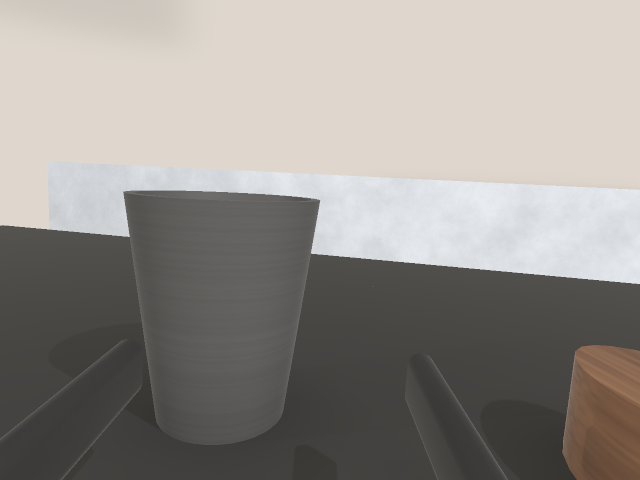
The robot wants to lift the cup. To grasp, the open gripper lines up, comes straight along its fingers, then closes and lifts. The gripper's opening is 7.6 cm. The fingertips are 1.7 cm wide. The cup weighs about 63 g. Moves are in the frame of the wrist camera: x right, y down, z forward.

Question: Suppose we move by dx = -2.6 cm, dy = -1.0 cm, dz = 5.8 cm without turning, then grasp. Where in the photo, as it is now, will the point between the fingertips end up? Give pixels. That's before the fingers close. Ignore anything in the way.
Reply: (228, 306)

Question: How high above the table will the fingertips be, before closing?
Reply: 4.4 cm

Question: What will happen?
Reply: It's held firmly, and lifts cleanly.

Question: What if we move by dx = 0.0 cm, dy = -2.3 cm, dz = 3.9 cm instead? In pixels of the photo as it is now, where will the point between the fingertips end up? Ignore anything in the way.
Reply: (285, 279)
